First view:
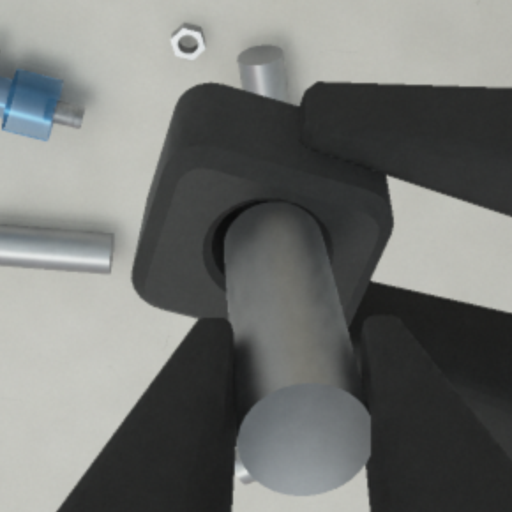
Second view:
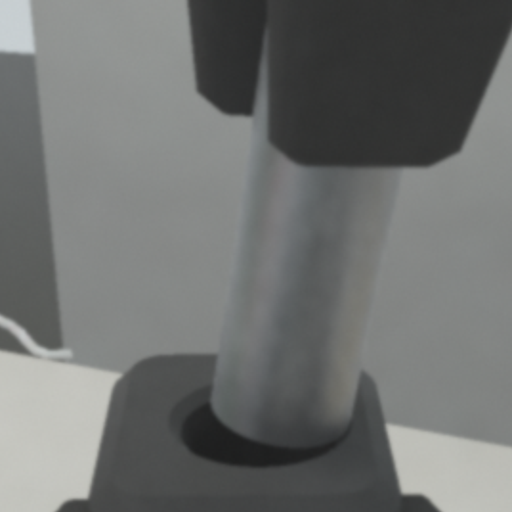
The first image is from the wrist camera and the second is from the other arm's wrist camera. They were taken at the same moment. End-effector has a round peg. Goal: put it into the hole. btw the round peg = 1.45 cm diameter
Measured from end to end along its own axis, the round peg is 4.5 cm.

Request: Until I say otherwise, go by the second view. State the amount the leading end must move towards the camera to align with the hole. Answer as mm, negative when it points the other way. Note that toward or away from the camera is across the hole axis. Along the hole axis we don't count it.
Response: -0.2

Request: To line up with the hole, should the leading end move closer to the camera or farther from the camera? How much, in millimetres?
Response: 0.2 mm farther

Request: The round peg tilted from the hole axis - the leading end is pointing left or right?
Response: left

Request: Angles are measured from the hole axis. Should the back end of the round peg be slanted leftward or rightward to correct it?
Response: It should be slanted leftward.

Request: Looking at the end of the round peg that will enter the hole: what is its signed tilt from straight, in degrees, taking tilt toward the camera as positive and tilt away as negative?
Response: -2°

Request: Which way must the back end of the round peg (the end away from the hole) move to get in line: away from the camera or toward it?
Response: Away from the camera
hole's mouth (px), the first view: [267, 253]
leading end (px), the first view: [273, 247]
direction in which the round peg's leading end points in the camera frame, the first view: [-0.07, -0.40, 0.92]
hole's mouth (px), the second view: [259, 419]
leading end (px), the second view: [280, 408]
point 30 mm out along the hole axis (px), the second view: [256, 136]
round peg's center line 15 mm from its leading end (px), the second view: [304, 277]
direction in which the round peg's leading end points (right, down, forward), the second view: [-0.13, 0.89, 0.45]
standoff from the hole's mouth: 1.3 mm
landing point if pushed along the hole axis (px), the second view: [280, 419]
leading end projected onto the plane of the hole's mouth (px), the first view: [273, 242]
